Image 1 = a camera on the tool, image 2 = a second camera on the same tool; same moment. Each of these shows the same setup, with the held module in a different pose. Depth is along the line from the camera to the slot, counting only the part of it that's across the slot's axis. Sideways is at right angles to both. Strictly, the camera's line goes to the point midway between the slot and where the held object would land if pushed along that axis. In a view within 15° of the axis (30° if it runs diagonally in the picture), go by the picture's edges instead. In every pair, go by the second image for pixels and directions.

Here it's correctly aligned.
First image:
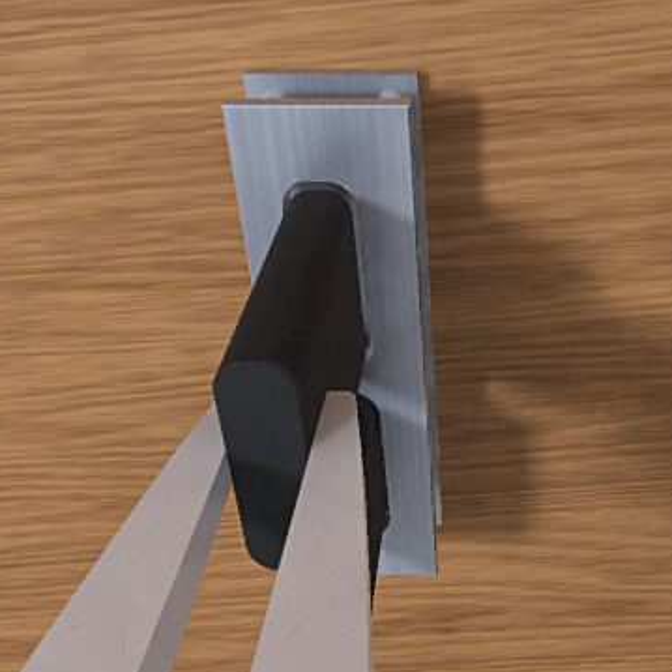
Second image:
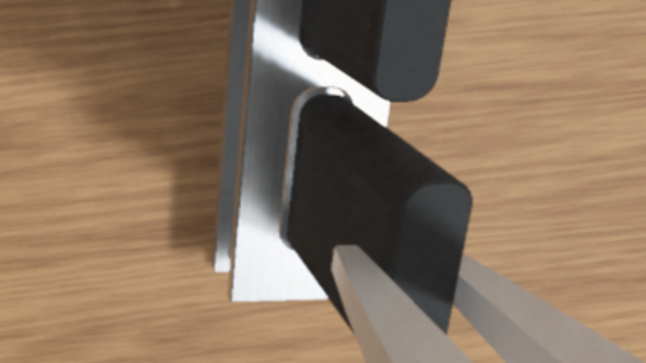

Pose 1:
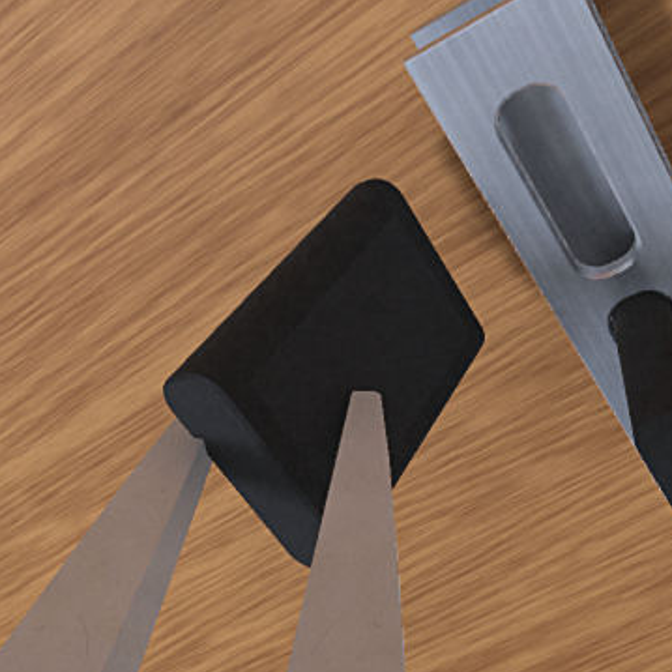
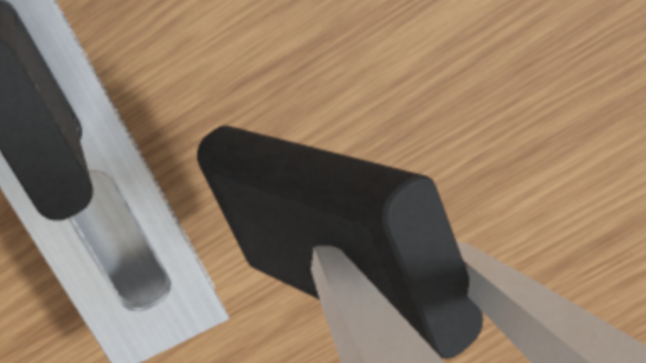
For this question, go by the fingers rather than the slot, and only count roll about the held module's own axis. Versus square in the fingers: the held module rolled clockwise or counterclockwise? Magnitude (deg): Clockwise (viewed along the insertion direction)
29.7 degrees counterclockwise
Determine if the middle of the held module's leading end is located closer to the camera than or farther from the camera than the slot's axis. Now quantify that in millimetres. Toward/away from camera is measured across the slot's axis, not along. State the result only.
0.1 mm closer
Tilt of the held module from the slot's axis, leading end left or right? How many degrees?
21.5 degrees left
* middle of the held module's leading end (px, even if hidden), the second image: (241, 199)

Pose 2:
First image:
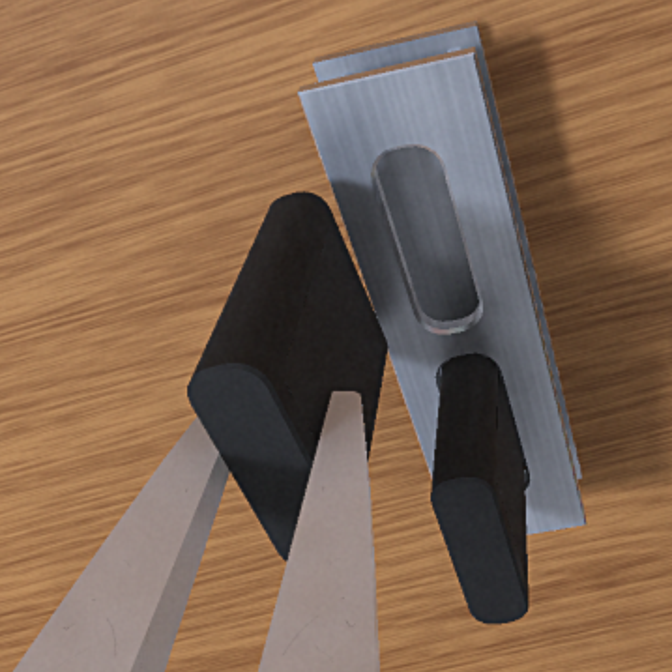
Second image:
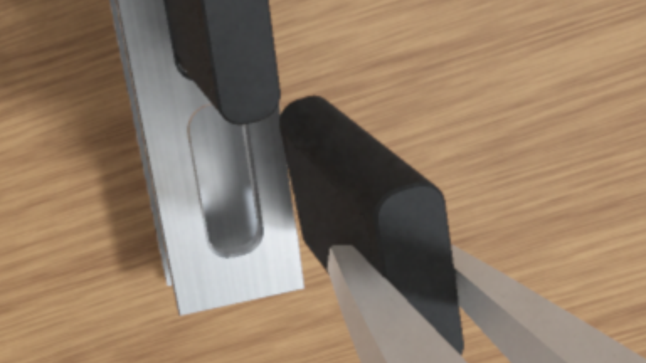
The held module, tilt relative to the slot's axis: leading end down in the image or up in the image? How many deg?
0.0 degrees
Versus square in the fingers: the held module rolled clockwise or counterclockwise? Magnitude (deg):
16.2 degrees counterclockwise
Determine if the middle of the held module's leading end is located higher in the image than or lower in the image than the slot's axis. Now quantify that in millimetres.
5.0 mm higher
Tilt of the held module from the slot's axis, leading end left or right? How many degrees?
0.0 degrees
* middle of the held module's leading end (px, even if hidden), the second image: (315, 174)

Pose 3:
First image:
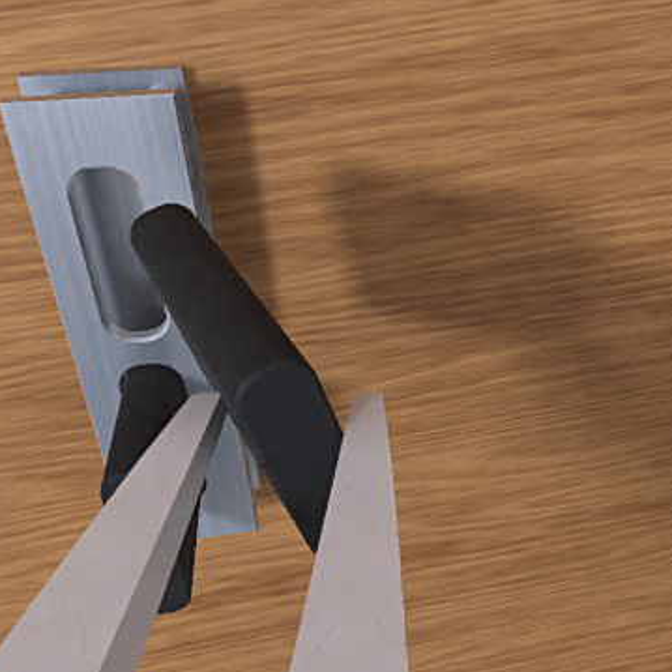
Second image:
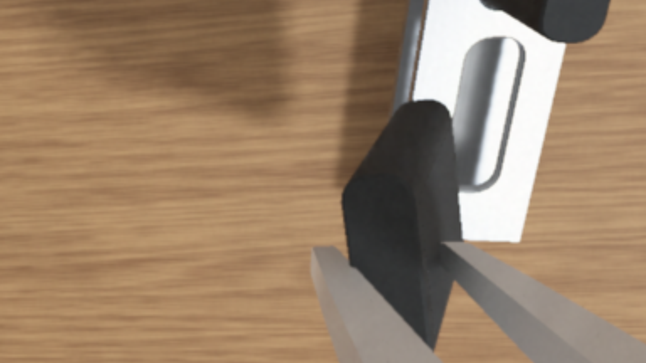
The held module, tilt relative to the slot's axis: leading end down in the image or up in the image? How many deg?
1.0 degrees down
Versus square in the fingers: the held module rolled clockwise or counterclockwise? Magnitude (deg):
13.4 degrees counterclockwise
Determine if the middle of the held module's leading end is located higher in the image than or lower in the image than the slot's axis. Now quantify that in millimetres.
6.7 mm lower
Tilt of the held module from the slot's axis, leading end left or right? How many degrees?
19.6 degrees right
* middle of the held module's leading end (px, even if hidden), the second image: (428, 182)
